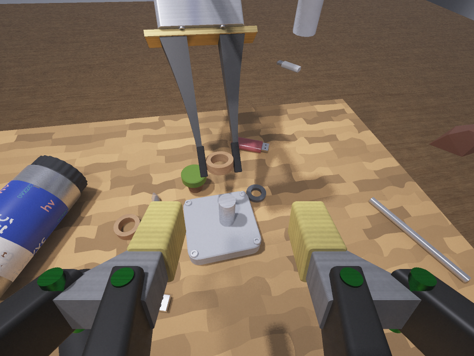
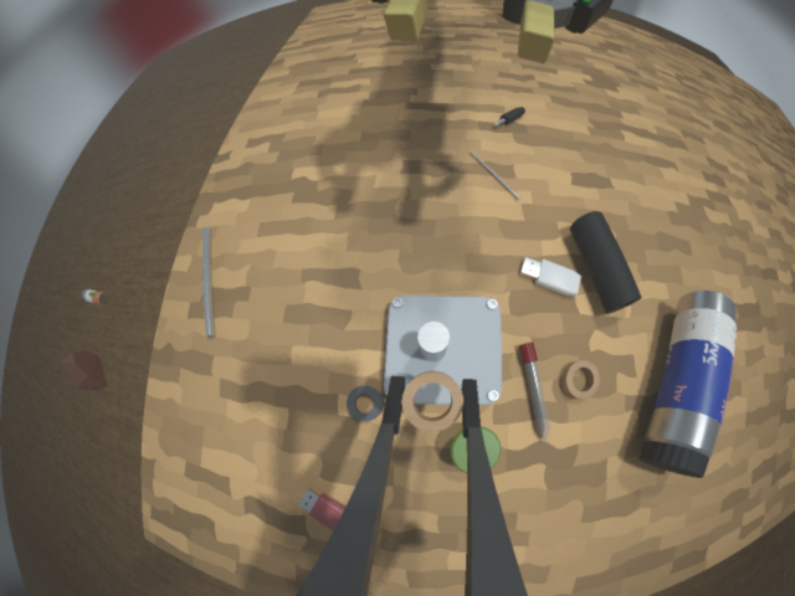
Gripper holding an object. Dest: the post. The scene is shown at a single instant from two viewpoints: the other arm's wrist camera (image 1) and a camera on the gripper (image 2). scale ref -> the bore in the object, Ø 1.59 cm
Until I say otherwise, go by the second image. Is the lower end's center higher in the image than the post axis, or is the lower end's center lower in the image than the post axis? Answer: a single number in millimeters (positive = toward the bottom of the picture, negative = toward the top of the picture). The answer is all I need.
29.9

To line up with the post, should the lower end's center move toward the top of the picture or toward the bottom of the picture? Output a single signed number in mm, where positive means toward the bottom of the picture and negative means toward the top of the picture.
-29.9
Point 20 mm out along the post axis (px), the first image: (227, 186)
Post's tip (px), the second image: (433, 336)
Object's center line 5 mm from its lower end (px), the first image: (219, 162)

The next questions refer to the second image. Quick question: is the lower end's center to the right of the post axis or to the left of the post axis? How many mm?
1.2 mm left

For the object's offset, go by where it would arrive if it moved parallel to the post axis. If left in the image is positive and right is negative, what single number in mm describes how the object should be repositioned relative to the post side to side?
-1.2 mm
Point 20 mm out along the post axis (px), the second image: (433, 326)

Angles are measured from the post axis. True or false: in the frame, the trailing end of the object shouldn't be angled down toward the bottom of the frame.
True

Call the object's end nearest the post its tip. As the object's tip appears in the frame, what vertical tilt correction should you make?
Tip tilted down
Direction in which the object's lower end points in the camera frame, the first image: [0.02, 0.75, 0.66]
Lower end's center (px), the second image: (432, 399)
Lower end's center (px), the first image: (220, 166)
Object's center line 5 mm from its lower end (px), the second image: (432, 401)
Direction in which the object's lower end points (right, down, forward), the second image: [0.10, 0.17, 0.98]
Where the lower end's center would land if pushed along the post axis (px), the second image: (432, 399)
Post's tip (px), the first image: (227, 200)
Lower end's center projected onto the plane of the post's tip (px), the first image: (220, 174)
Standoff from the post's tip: 11.7 mm
